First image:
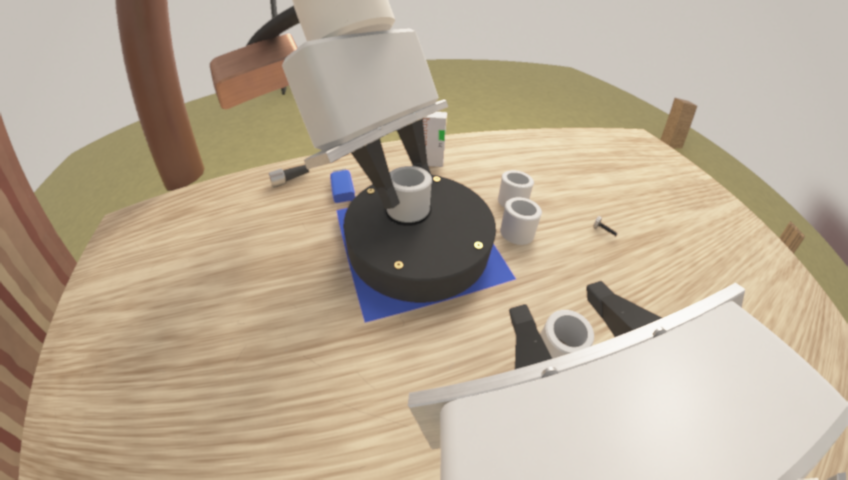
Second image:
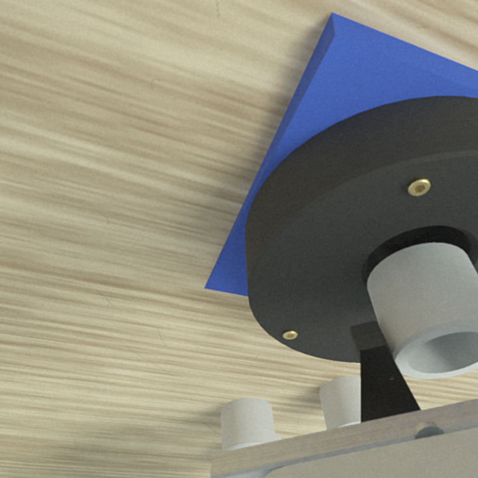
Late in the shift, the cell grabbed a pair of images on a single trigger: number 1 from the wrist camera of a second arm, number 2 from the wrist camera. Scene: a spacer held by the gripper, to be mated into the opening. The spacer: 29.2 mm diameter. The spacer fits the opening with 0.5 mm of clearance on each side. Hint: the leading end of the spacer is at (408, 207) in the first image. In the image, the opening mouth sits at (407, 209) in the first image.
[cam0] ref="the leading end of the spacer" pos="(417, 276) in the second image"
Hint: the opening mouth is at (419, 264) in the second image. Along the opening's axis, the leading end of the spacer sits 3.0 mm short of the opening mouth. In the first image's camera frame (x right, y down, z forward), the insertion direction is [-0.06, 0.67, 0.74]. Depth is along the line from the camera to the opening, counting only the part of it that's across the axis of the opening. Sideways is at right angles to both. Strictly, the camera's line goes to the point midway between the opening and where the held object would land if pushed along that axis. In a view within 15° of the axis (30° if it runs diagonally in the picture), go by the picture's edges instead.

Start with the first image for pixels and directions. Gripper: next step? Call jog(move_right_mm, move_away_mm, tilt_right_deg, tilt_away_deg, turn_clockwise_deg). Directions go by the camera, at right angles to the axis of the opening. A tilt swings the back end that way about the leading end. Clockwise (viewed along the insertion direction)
jog(-0.4, 2.0, 0, -2, 0)
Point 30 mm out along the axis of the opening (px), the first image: (408, 173)
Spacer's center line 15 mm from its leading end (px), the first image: (408, 190)
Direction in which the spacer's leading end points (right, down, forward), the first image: [-0.05, 0.69, 0.72]
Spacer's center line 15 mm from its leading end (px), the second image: (435, 320)
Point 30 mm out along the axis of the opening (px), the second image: (456, 359)
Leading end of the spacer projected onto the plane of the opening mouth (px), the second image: (414, 268)
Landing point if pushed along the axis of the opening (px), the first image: (408, 211)
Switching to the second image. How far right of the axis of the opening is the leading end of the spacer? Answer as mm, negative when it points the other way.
-2
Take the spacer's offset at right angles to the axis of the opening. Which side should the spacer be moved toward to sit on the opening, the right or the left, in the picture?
right
